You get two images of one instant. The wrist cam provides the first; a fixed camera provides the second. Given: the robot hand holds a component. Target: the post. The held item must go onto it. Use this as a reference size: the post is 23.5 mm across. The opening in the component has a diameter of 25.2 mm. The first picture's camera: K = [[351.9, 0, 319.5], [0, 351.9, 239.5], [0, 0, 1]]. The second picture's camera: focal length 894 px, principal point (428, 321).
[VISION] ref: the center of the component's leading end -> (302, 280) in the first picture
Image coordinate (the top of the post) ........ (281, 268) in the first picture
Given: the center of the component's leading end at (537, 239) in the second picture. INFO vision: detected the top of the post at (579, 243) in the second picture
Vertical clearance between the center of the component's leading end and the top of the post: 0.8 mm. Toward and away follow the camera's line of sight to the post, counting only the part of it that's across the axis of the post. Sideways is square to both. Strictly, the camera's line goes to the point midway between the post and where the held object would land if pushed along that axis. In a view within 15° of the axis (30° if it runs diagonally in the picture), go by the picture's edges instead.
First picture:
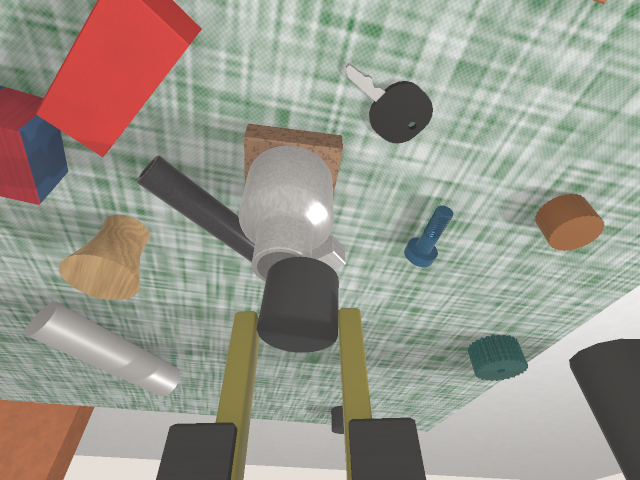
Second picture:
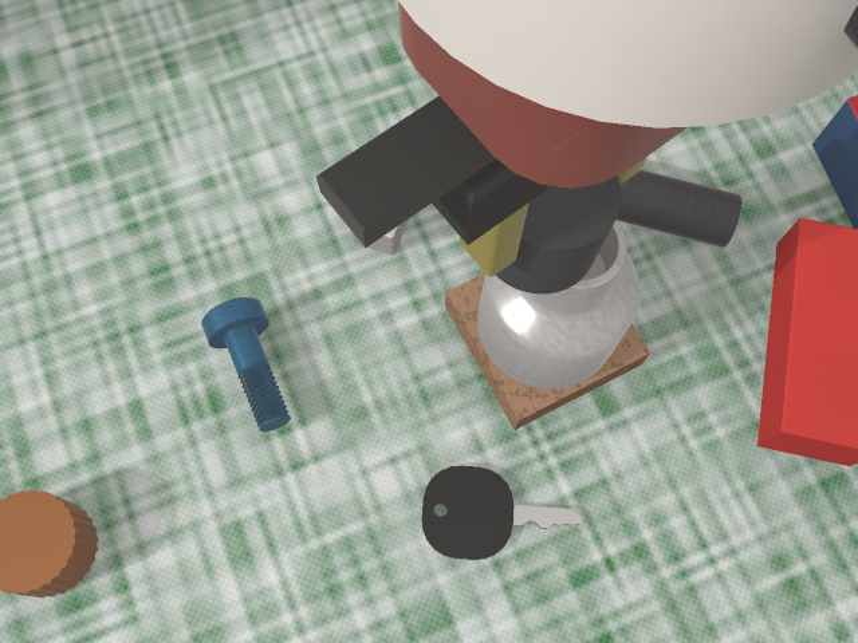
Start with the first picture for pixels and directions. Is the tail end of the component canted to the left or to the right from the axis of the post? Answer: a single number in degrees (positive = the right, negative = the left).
-2.6
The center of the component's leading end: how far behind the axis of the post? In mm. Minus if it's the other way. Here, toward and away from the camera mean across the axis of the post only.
5.4
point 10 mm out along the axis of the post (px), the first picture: (279, 289)
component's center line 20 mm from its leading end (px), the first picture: (298, 323)
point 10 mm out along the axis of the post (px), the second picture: (586, 225)
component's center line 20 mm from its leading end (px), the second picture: (552, 199)
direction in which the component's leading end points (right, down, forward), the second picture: [-0.05, 0.37, 0.93]
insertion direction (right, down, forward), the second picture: [-0.02, 0.35, 0.94]
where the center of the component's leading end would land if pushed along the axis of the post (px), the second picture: (537, 241)
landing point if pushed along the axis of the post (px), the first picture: (302, 278)
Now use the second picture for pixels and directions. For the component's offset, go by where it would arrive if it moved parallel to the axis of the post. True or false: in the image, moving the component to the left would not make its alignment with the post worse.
False
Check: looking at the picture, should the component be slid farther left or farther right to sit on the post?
Farther right
